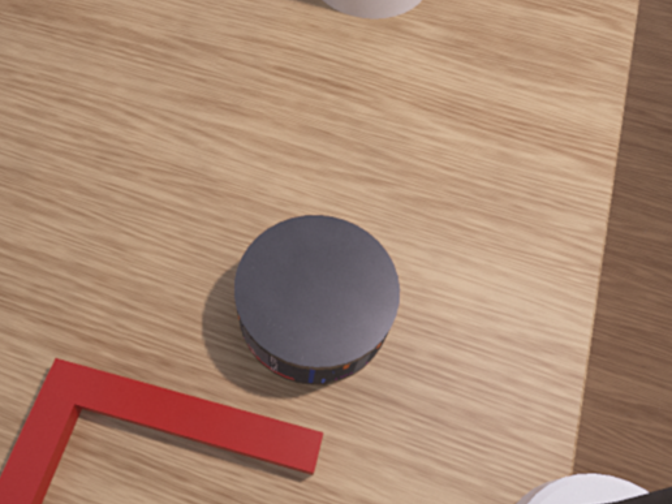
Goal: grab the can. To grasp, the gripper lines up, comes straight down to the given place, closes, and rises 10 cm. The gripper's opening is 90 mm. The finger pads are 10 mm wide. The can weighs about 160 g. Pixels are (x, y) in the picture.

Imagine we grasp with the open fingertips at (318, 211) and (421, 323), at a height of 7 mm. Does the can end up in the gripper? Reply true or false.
false
